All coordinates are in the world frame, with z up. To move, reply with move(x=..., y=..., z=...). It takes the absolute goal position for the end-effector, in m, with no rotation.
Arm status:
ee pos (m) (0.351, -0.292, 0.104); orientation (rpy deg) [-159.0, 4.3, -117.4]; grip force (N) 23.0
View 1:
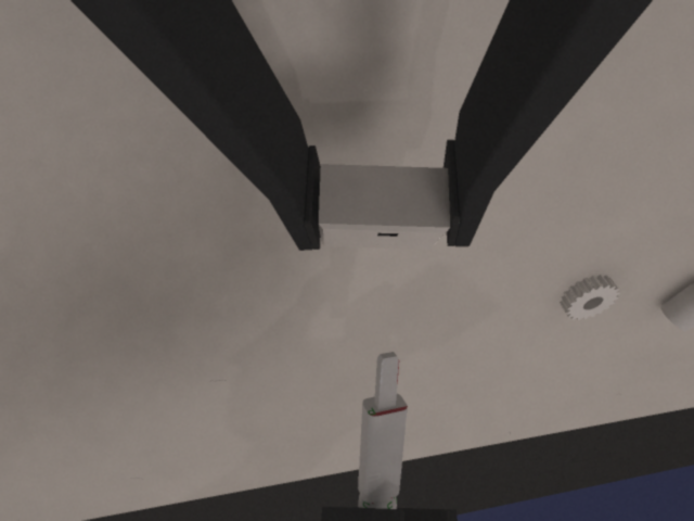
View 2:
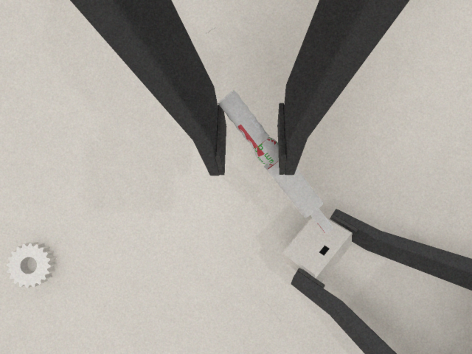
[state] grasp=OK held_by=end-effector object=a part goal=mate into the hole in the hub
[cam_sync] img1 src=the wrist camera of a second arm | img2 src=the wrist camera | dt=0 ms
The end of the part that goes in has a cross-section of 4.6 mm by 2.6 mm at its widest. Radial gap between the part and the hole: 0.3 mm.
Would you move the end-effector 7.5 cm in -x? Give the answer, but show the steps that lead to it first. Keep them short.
Now at (0.351, -0.292, 0.104)
Move by (-0.075, 0.000, 0.000)
x: 0.351 - 0.075 = 0.276
y: -0.292 + 0.000 = -0.292
z: 0.104 + 0.000 = 0.104
Answer: move(x=0.276, y=-0.292, z=0.104)
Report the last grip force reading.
23.0 N
